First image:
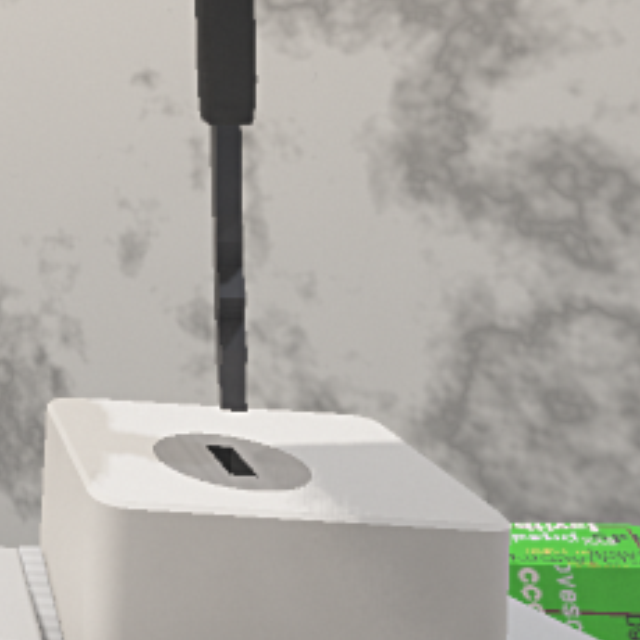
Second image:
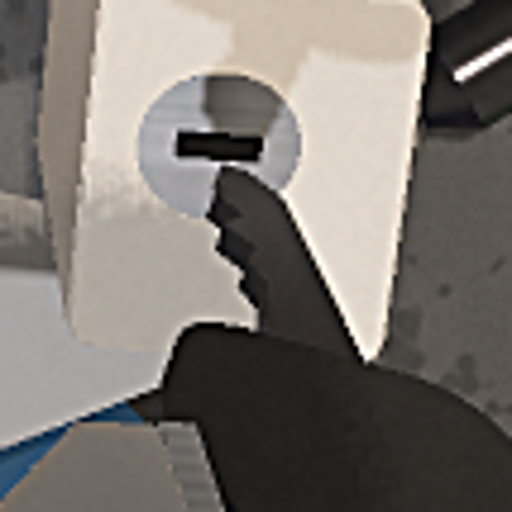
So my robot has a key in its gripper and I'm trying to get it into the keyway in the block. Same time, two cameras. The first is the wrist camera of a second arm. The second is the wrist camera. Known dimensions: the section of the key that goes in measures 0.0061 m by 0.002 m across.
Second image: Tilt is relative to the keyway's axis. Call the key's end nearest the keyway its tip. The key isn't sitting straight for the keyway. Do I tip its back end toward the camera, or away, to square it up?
Away

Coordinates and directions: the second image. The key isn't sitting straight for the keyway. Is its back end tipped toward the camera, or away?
Toward

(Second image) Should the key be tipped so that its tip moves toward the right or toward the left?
Its tip should move toward the right.

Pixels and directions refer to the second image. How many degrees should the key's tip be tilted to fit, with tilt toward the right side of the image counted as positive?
3°

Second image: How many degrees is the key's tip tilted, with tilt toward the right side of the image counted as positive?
-3°

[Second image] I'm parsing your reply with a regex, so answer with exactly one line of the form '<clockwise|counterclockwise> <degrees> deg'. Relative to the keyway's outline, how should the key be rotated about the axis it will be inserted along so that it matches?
counterclockwise 13 deg

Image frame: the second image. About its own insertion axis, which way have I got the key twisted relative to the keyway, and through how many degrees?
Clockwise, through 13 degrees.

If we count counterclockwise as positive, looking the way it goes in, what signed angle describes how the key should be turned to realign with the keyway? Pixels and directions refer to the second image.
13°
